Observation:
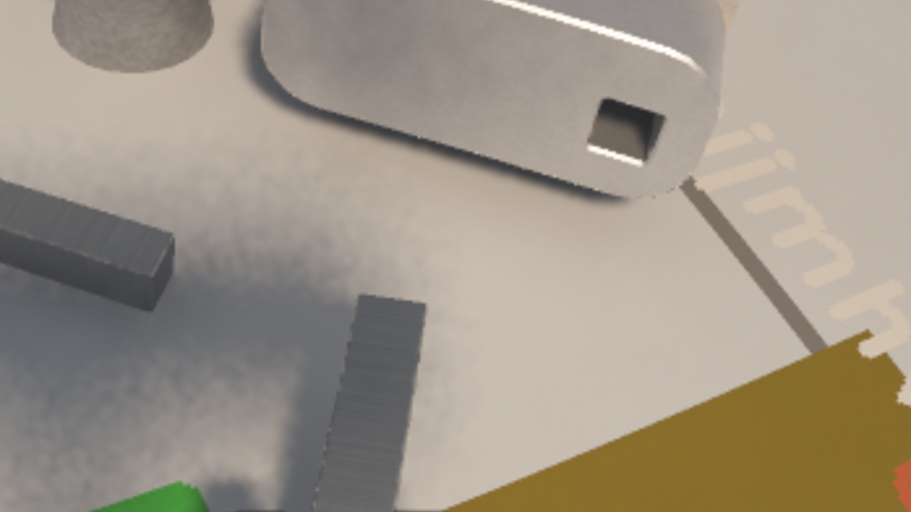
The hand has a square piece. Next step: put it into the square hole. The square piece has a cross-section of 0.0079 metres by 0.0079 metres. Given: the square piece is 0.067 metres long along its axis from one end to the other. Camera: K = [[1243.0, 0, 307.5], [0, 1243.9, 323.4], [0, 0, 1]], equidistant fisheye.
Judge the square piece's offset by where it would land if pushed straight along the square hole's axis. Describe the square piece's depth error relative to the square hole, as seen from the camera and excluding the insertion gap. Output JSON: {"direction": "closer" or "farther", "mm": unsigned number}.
{"direction": "farther", "mm": 2}
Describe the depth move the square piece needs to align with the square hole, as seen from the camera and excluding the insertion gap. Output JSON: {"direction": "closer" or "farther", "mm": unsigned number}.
{"direction": "closer", "mm": 2}
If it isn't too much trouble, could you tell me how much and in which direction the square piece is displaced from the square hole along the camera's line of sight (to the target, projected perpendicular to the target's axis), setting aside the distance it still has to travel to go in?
2 mm away from the camera
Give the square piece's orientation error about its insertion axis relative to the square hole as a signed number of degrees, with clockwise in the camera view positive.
-6.1°
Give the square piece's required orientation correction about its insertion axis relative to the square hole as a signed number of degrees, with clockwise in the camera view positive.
6.1°
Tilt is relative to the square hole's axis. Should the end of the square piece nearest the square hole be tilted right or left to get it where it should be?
right
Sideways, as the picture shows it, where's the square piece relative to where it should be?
Too far left
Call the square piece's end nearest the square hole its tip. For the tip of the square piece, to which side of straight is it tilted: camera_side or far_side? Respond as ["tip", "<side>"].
["tip", "far_side"]
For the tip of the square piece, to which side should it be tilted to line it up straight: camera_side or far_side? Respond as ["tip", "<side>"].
["tip", "camera_side"]
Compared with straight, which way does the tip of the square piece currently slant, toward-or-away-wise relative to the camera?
Away from the camera
